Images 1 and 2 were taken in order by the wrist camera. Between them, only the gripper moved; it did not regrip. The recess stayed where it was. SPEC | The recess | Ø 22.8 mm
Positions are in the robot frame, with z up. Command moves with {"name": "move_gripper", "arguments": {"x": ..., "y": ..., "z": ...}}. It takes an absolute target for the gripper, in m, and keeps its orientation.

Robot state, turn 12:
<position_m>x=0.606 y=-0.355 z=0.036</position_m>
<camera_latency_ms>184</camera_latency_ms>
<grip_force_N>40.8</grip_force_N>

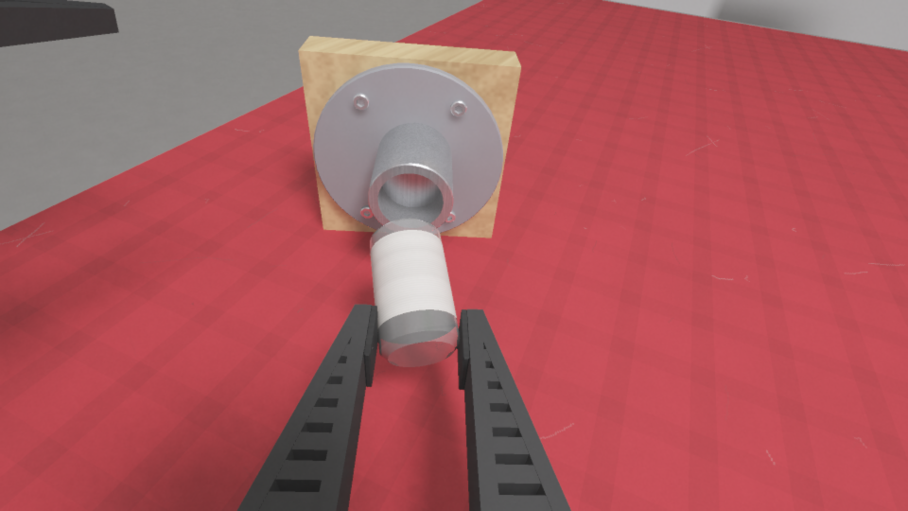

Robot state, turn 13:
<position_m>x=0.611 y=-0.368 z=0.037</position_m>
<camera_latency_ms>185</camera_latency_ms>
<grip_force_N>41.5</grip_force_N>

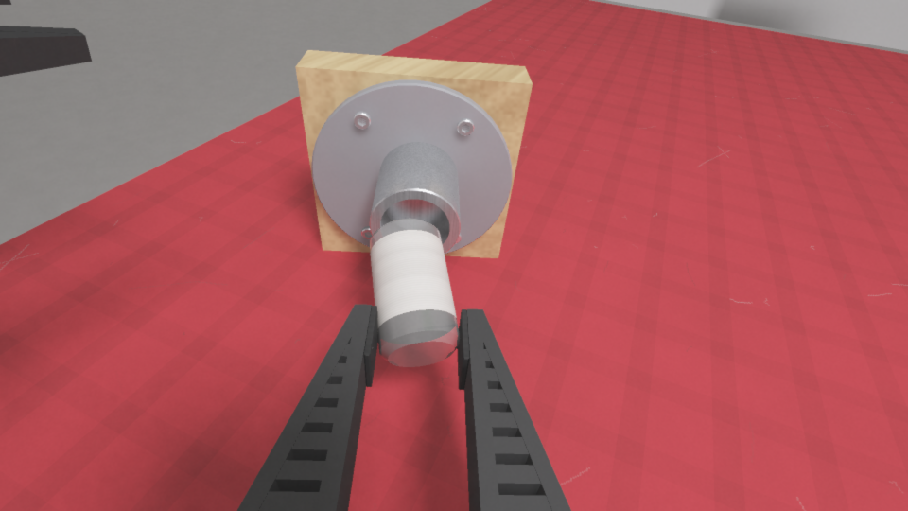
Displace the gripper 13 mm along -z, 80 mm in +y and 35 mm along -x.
{"name": "move_gripper", "arguments": {"x": 0.576, "y": -0.288, "z": 0.024}}
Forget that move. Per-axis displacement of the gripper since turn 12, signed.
x=0.005 y=-0.013 z=0.001
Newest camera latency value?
185 ms
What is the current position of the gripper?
x=0.611 y=-0.368 z=0.037
